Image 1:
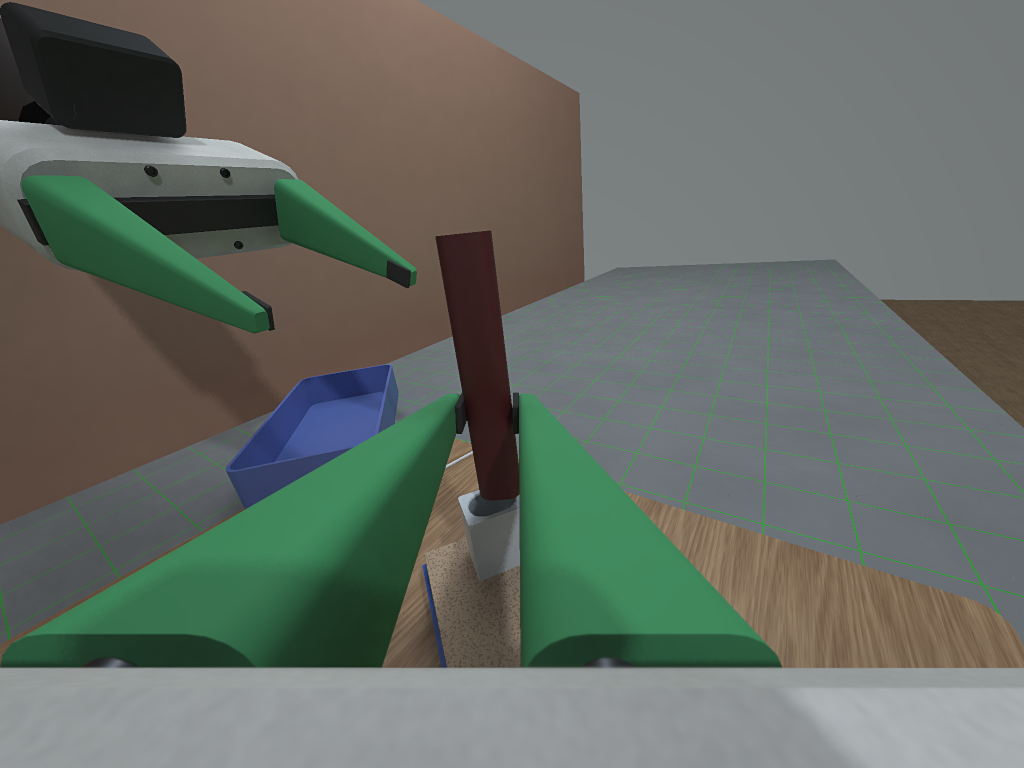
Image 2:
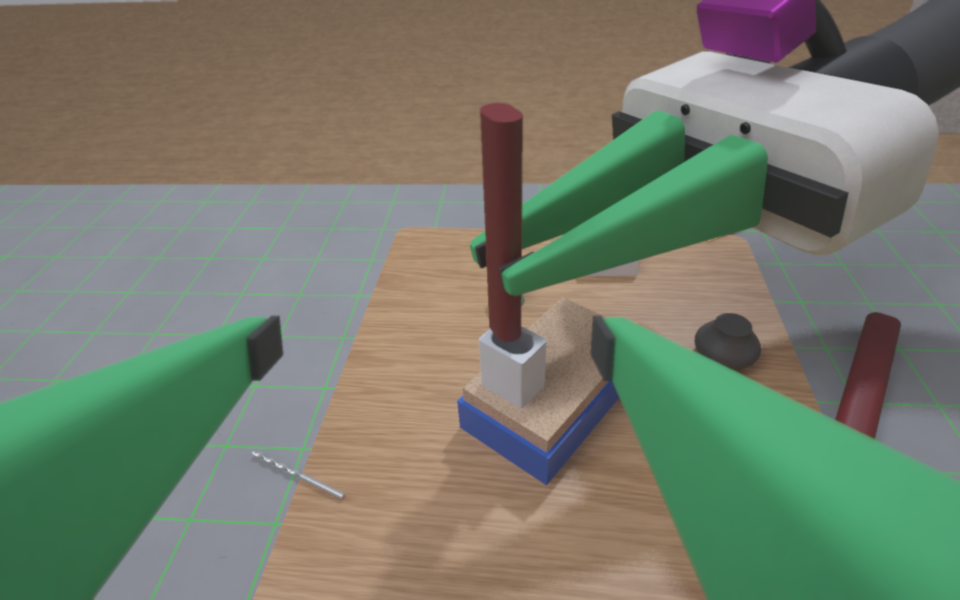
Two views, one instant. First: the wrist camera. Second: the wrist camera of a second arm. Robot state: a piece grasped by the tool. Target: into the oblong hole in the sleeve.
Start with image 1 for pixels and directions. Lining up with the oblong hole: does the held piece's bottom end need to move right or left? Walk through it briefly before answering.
Tip at [500, 490], oblong hole at [491, 500]
Gap along the axis ≈ 3.8 mm
Pushed straight in, it lands at [501, 497]
Its miss has a component of 10.4 px right
Scale that way ≈ 2.39 px/mm
Offset = 10.4 / 2.39 = 4.4 mm
Final answer: left
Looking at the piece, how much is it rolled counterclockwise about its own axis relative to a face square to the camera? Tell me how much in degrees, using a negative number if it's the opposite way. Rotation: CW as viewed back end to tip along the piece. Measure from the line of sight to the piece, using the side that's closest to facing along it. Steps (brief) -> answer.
Across its tip, its midline runs from [480, 492] to [521, 489]
Square to the camera, that would run from [480, 494] to [521, 487]
So it's rolled about 9° clockwise
Final answer: -9
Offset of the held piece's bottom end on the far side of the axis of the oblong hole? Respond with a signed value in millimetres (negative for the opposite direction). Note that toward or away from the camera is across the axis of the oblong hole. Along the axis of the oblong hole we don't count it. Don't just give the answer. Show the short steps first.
Image 1: tip at [500, 490], oblong hole at [491, 500]
Image 2: tip at [505, 329], oblong hole at [512, 339]
Let g be the gap along the axis, d the offset away from image 1's camera, and s the offset to the right in image 1
s ≈ 4.3 mm
In image 1 it looks 3.4 mm out along the axis: 0.77 g + 0.64 d - 0.01 s = 3.4
In image 2 it looks 4.7 mm out along the axis: 0.72 g - 0.44 d + 0.54 s = 4.7
Solving: g = 3.8 mm, d = 0.8 mm
Final answer: 0.8
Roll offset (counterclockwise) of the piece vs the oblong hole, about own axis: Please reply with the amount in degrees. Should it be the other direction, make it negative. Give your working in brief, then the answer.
Across its tip, its midline runs from [480, 492] to [521, 489]
Matched to the oblong hole, that would run from [480, 497] to [519, 484]
So it's rolled about 23° clockwise
Final answer: -23
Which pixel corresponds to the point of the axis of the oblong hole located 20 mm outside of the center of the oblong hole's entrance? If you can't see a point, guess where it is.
[485, 461]
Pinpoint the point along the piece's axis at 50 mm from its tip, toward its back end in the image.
[484, 380]
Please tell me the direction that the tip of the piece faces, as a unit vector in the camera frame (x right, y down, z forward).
[0.10, 0.92, 0.38]
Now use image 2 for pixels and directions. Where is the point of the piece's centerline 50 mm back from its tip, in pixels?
[503, 236]
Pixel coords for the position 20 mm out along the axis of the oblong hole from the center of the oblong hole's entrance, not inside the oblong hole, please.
[512, 305]
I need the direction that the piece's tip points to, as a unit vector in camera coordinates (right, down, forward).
[0.04, 0.76, 0.64]
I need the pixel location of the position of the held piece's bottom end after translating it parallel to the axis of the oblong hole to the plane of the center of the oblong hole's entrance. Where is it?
[505, 335]
